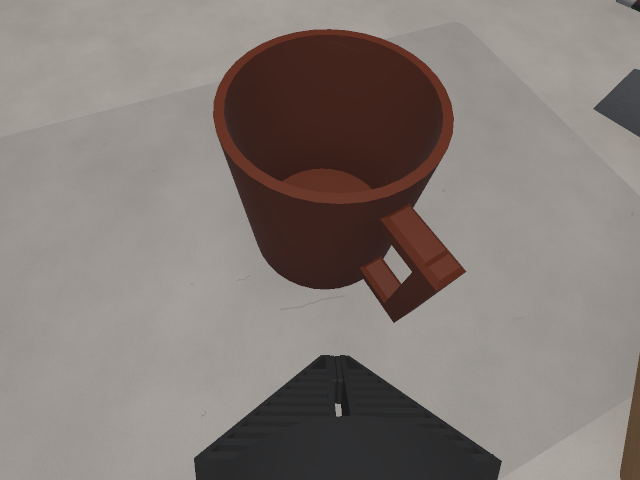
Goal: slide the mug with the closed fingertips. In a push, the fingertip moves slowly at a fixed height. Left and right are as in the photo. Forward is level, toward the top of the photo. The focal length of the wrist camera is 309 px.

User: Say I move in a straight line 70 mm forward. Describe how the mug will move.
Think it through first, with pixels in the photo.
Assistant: The push goes from (334, 366) to (331, 217).
In the photo, it goes mostly up.
The center of mass is at (333, 196). Projected to the push's height, it's at (331, 211).
The push's line passes through the center of mass.
Pushing up, through the center of mass, slides it with almost no turn.
Answer: It slides along with almost no turn.
